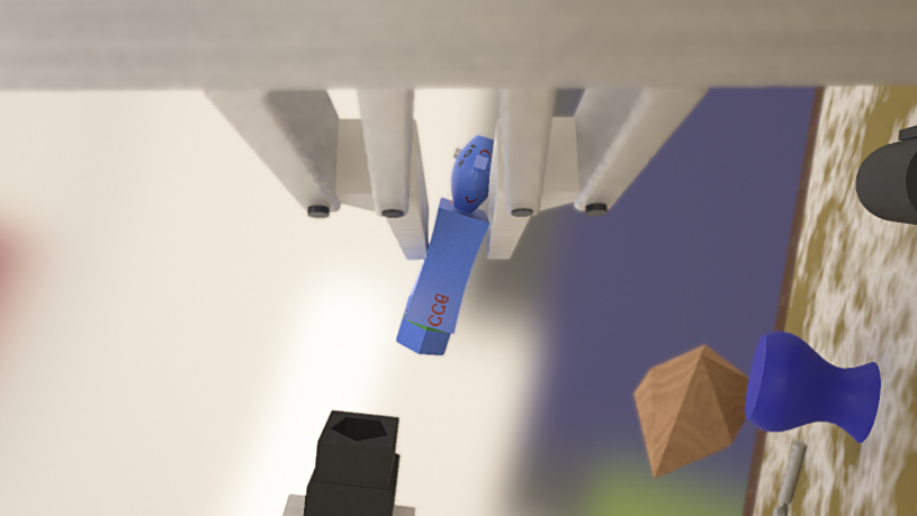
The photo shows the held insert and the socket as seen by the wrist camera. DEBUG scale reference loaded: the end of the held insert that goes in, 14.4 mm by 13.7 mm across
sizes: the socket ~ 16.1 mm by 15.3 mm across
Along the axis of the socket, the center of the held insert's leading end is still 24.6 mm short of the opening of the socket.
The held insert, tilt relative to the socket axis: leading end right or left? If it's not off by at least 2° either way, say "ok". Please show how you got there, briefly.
Leading end at [419, 346]
50 mm back along its center line: [472, 178]
If it were straight, that would be at [440, 171]
The difference has a component of 32.9 px right
At about 3.65 px/mm, that's 32.9 / 3.65 = 9.0 mm
Its rear end leans asin(9.0 / 50) = 10° that way, so its leading end points left
So: Left
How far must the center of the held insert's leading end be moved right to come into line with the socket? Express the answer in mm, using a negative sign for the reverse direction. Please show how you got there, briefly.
Leading end at [419, 346], socket at [360, 427]
Gap along the axis ≈ 24.6 mm
Pushed straight in, it lands at [410, 427]
Its miss has a component of 49.2 px right
Scale that way ≈ 3.49 px/mm
Offset = 49.2 / 3.49 = 14.1 mm
So: -14.1
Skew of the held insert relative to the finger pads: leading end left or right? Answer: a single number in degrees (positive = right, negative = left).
-18
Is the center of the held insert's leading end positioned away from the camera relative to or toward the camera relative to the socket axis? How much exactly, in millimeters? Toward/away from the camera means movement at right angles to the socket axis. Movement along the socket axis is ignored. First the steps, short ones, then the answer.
Leading end at [419, 346], socket at [360, 427]
Gap along the axis ≈ 24.6 mm
Pushed straight in, it lands at [410, 427]
Its miss has a component of 4.6 px away from the camera
Scale that way ≈ 1.48 px/mm
Offset = 4.6 / 1.48 = 3.1 mm
So: Away, 3.1 mm
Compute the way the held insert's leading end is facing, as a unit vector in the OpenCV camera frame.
[-0.30, 0.94, 0.15]
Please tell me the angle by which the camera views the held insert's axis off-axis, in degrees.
73°
